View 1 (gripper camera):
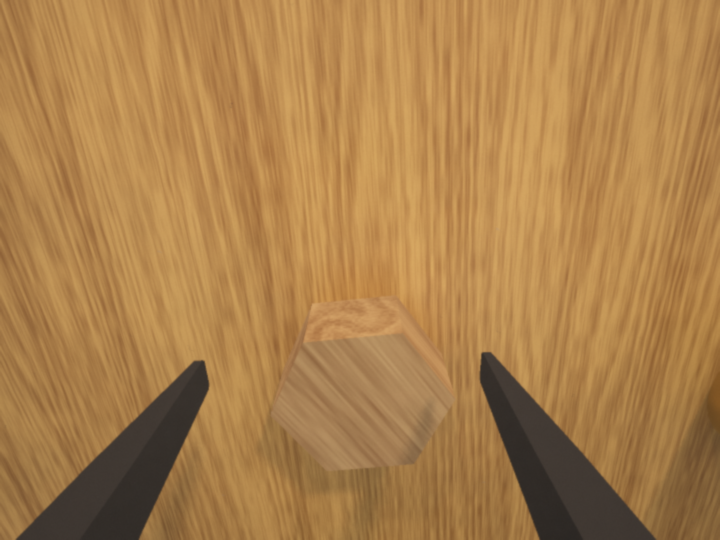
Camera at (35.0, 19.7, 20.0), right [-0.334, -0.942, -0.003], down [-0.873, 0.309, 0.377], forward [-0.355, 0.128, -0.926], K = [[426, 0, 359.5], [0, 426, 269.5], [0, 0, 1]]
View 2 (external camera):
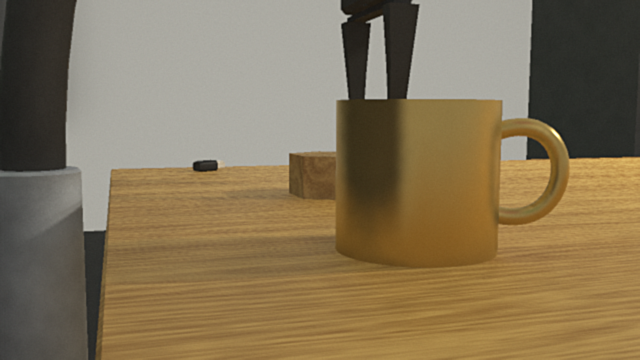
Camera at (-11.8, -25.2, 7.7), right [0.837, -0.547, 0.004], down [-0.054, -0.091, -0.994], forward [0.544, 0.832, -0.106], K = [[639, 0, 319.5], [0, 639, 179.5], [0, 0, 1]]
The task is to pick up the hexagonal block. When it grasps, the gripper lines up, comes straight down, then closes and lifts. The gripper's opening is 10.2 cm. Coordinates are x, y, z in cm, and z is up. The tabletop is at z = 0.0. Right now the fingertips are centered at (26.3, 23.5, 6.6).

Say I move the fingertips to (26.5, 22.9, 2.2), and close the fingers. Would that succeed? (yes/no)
no

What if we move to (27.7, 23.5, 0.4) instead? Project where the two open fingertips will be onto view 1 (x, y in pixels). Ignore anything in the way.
(236, 275) and (440, 268)

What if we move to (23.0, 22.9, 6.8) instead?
(256, 436) and (513, 430)
